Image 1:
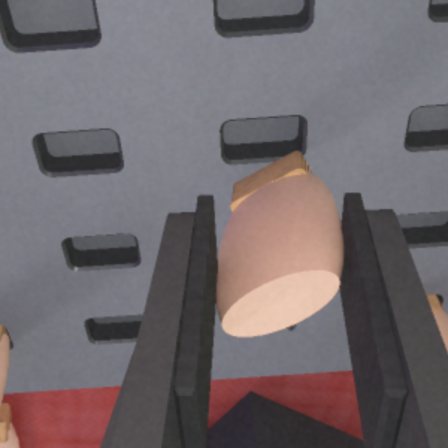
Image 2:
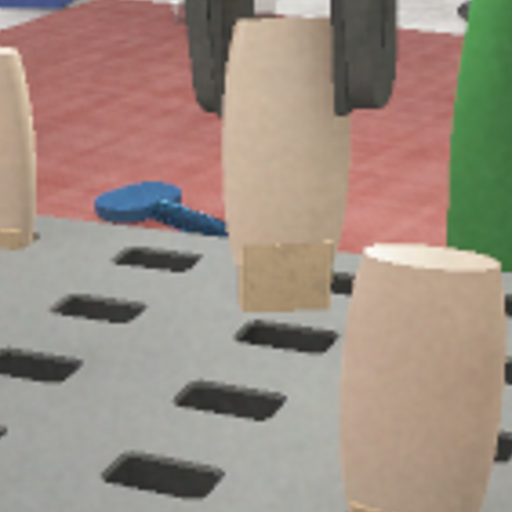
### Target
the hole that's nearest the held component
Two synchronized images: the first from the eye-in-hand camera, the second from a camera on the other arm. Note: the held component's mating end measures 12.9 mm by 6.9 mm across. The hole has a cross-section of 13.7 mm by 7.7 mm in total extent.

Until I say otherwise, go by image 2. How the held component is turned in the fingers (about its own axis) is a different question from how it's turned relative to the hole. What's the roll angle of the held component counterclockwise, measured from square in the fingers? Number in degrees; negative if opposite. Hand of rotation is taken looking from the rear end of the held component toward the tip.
28

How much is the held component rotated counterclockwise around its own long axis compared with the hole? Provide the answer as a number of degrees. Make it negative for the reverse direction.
28

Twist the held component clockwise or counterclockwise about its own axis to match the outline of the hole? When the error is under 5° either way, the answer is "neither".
clockwise

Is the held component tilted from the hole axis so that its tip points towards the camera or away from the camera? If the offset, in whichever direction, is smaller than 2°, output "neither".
towards

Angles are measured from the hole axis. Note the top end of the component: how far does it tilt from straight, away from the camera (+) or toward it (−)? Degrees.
16°

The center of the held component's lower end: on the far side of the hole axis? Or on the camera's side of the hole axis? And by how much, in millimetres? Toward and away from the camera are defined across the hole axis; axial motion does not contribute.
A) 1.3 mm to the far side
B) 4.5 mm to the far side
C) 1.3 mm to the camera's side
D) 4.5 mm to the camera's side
D

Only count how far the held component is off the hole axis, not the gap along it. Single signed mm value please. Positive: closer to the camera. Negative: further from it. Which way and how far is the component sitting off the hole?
4.5

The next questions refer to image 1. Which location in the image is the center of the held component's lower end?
(274, 183)

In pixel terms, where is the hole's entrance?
(263, 140)

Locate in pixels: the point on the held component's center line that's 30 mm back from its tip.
(277, 264)

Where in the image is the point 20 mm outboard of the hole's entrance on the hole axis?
(277, 210)

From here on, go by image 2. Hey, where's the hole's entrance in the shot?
(286, 336)

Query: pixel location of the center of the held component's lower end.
(283, 308)

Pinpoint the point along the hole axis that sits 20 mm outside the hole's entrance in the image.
(289, 208)

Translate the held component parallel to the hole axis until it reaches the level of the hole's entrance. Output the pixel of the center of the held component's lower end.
(282, 349)

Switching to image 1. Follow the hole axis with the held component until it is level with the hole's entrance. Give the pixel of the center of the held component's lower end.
(269, 162)

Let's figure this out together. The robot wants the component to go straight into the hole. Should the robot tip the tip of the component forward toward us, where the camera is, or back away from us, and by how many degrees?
Forward toward us, 16 degrees.

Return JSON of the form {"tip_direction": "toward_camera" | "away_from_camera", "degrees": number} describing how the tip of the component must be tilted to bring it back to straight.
{"tip_direction": "toward_camera", "degrees": 16}

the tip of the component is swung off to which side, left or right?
right

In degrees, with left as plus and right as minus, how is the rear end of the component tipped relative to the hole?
+3°
